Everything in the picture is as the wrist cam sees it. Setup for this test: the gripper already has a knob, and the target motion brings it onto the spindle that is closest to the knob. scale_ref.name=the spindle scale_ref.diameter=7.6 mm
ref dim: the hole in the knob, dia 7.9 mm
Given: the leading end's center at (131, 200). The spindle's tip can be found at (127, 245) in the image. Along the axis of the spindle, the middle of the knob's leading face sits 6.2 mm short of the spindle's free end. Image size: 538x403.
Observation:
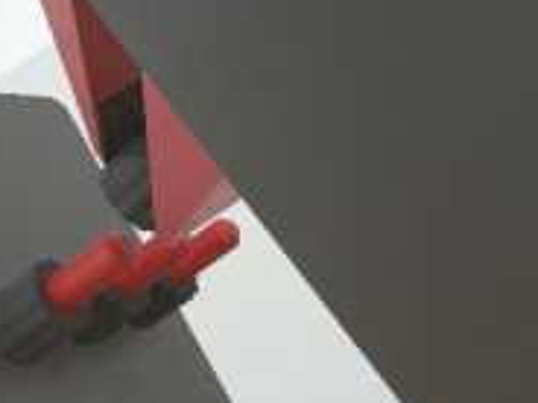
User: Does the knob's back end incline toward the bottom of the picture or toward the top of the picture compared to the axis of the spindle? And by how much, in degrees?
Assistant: Up, 7°

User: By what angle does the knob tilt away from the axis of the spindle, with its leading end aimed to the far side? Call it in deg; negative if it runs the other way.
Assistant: -2

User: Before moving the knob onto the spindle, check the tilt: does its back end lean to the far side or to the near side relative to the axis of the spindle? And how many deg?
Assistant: Far side, 2°

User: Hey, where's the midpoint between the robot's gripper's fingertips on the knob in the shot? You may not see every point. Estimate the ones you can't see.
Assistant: (169, 177)

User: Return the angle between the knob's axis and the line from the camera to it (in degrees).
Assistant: 64°

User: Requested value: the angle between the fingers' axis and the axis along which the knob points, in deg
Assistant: 53°

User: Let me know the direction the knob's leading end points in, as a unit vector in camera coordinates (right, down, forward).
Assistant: [-0.65, 0.66, 0.38]

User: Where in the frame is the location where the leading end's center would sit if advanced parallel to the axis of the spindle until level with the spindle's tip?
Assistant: (107, 219)

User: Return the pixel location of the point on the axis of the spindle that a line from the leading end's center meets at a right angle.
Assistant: (152, 227)
